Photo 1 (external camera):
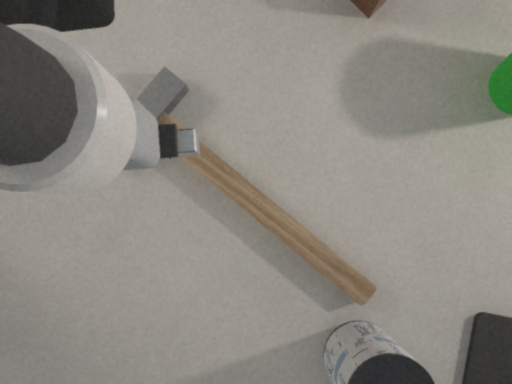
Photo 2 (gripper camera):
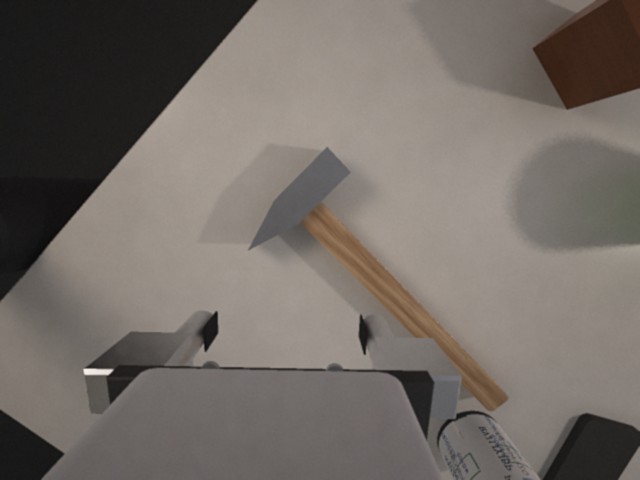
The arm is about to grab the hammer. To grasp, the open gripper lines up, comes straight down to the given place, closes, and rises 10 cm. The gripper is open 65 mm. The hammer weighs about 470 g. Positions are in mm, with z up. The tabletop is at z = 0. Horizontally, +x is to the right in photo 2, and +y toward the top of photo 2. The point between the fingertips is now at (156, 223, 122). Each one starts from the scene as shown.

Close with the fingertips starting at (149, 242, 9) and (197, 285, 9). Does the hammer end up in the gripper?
Yes

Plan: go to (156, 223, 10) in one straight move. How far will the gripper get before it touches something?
About 103 mm
